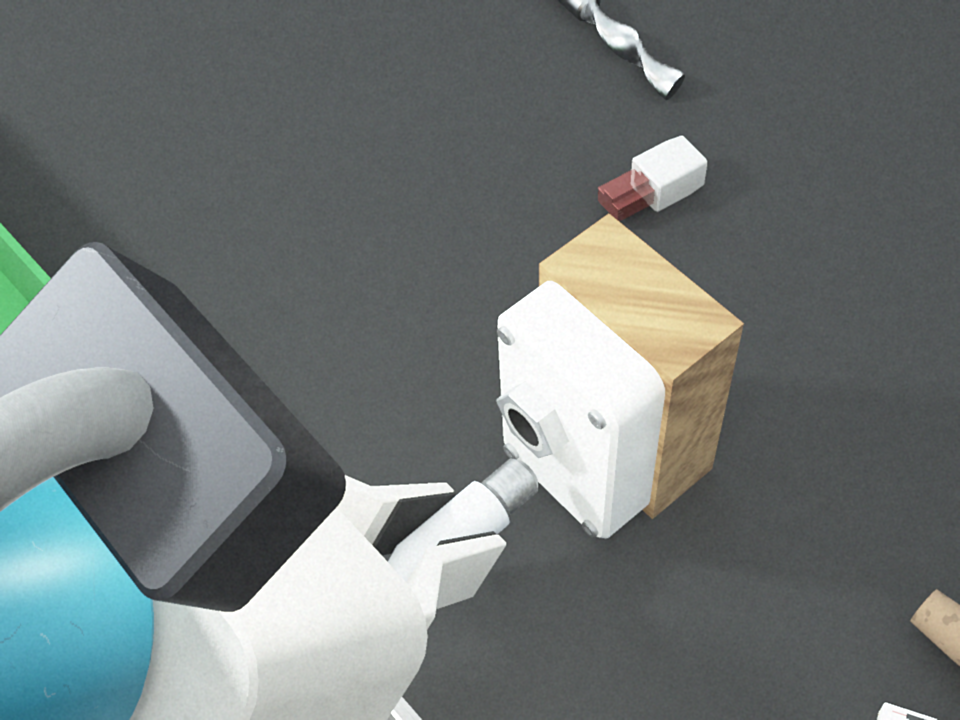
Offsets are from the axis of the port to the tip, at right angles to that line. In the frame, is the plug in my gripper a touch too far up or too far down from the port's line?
down
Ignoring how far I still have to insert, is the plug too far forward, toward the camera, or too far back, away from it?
It's too far back.
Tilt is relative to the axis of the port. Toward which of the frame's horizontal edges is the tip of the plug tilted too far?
Toward the top edge
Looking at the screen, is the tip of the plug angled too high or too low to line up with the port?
Too high
